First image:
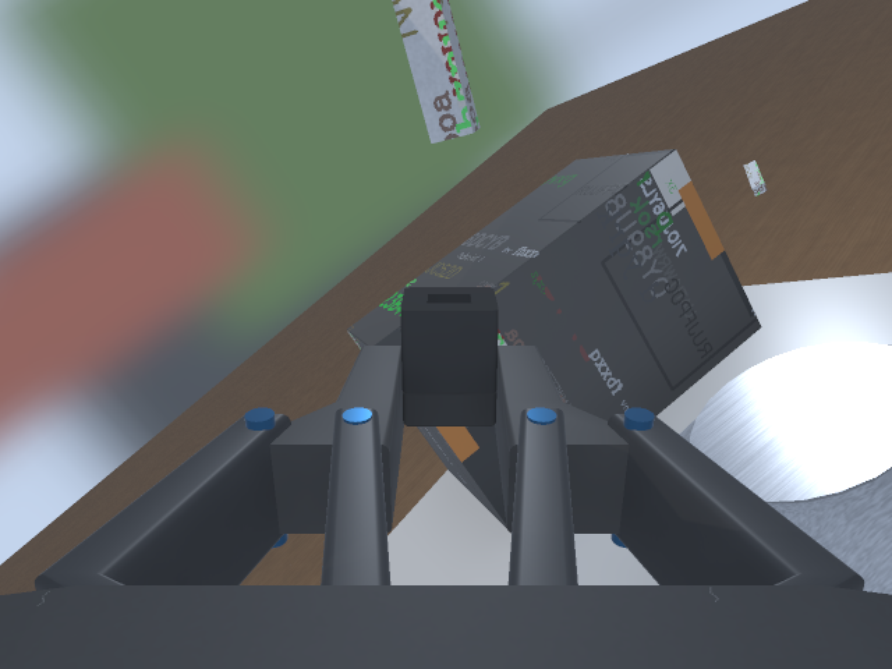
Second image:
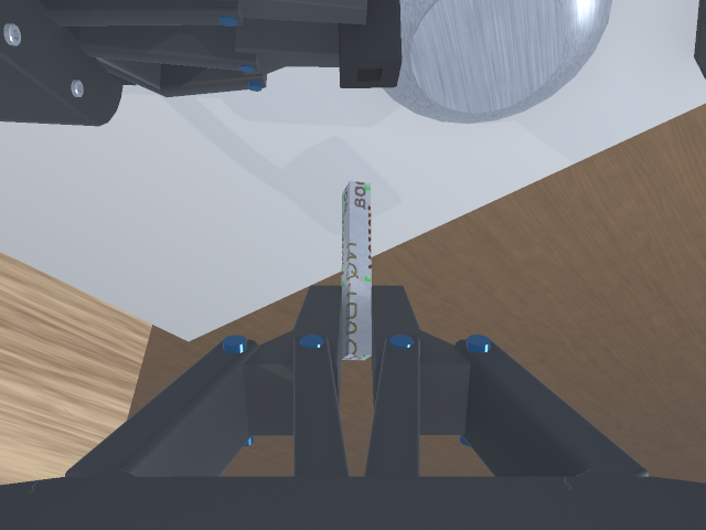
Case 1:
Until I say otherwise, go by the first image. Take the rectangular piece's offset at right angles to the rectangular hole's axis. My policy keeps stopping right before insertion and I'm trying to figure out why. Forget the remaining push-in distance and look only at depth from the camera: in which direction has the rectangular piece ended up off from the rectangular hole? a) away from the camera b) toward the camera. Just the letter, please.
b
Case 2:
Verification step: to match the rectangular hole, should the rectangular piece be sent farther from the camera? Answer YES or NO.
YES
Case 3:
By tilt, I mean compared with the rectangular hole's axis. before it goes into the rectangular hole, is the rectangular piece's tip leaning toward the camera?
no
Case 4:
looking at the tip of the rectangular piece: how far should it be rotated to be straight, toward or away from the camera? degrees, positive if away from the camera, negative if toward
-2°
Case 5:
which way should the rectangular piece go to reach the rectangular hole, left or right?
left
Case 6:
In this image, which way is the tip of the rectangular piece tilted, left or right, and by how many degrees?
Right, 15 degrees
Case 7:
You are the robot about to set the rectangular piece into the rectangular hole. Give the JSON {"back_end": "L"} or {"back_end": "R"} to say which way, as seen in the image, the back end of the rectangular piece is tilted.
{"back_end": "L"}
